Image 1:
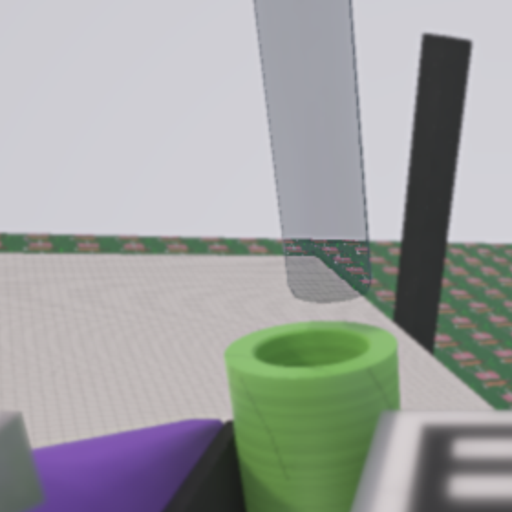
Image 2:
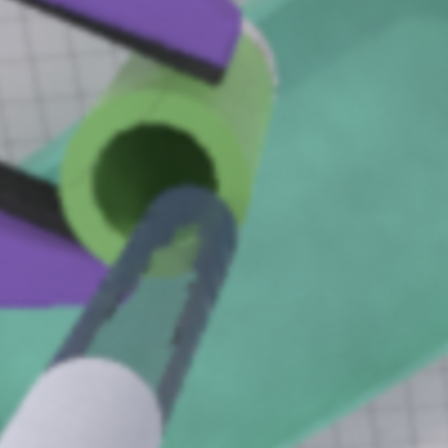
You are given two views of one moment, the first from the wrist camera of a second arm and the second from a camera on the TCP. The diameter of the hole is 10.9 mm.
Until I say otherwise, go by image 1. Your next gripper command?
Tilt the grasped part's back end 2 deg away from the camera, pivoting on its tip. Move the grasped part 2.3 mm left and 3.9 mm towards the camera. Then guide it straight in.
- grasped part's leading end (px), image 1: [331, 291]
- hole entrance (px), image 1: [312, 346]
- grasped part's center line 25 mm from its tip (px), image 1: [303, 9]
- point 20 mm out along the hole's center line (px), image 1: [290, 127]
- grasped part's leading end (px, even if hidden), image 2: [191, 232]
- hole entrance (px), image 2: [155, 186]
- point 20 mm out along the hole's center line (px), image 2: [128, 244]
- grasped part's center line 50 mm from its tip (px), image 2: [94, 422]
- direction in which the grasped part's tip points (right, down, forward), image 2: [0.04, -0.34, 0.94]
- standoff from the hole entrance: 4.3 mm
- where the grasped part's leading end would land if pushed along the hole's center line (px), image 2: [195, 220]
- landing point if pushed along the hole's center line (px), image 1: [334, 332]
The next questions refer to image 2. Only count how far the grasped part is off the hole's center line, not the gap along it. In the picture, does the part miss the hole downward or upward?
It misses downward in the picture.
